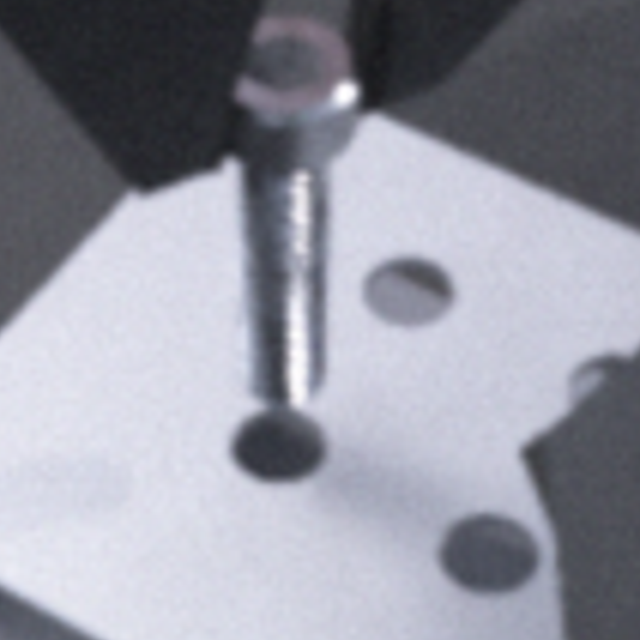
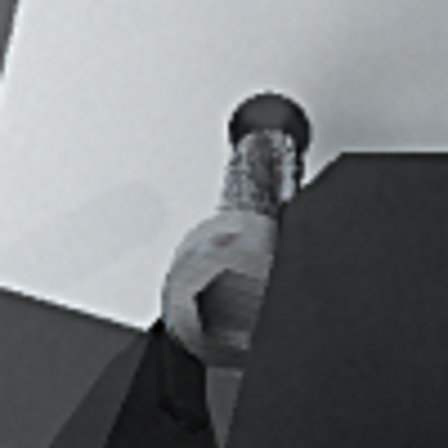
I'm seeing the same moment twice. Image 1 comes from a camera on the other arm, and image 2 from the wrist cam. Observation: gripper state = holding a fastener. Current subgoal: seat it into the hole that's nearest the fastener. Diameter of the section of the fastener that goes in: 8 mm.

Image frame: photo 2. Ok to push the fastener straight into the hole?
No. Shift the fastener 1 mm to the left. Then slide it straight in.
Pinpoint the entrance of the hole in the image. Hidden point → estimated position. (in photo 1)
[278, 445]
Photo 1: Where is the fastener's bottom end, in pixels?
[282, 377]
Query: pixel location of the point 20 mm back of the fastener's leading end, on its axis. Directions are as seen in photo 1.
[283, 227]
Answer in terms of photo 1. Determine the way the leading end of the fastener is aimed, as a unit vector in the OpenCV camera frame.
[0.06, 0.57, 0.82]
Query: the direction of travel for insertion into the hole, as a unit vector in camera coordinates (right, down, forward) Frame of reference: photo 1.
[0.06, 0.57, 0.82]
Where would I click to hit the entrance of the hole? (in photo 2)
[269, 133]
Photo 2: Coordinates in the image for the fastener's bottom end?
[267, 165]
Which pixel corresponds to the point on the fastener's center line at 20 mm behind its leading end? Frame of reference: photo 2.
[253, 229]
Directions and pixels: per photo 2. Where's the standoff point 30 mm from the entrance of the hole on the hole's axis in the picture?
[249, 222]
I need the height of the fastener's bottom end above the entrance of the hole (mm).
11
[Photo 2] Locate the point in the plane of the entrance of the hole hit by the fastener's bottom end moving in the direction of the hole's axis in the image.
[273, 137]
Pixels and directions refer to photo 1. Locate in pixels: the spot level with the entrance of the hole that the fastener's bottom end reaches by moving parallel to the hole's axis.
[281, 450]
